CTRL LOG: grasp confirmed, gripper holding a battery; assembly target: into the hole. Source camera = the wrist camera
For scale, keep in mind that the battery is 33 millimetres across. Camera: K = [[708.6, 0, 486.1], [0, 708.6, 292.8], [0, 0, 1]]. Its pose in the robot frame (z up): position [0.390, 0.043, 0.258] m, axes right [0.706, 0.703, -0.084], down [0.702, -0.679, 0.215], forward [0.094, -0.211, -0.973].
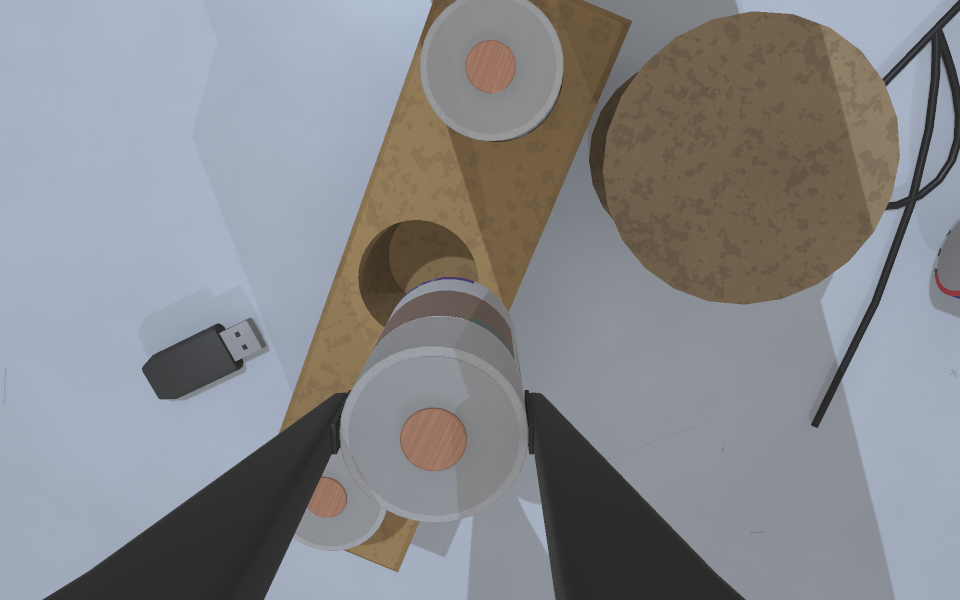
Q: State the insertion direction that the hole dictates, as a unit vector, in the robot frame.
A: [0.00, 0.00, -1.00]
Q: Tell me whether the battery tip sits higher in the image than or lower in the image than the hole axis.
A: Lower
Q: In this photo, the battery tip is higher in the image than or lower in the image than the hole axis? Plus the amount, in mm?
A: Lower, 12 mm
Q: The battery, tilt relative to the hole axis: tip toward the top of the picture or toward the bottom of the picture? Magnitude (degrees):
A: Up, 0.1°
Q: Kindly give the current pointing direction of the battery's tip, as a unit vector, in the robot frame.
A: [-0.06, -0.06, -1.00]
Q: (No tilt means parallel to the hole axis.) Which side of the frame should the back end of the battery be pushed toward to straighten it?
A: Left
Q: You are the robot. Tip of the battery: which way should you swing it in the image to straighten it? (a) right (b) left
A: a
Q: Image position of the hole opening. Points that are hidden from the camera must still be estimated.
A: [417, 280]
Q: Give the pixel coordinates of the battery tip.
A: [451, 339]
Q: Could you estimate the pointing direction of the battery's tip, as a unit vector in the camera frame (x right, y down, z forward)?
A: [0.00, -0.22, 0.98]
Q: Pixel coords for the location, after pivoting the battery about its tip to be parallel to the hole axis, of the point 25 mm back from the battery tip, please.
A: [436, 370]
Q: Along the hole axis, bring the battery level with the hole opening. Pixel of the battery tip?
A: [458, 323]
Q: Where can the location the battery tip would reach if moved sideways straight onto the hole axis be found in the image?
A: [406, 293]
